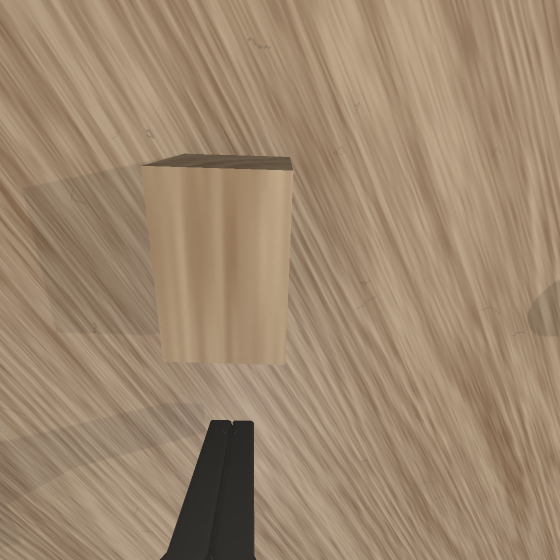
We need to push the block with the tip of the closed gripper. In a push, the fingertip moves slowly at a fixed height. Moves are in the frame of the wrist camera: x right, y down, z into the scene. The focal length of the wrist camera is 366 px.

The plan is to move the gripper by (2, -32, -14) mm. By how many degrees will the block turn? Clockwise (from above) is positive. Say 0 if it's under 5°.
0
